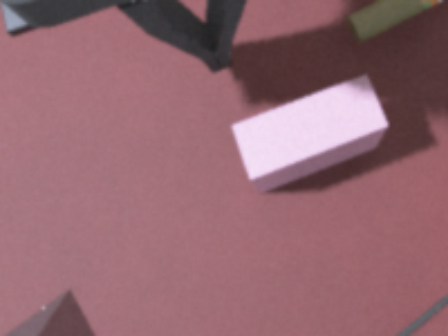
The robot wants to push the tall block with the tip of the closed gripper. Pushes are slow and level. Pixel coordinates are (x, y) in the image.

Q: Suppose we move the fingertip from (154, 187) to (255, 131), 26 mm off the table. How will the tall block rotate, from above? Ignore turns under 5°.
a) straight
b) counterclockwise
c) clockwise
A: c
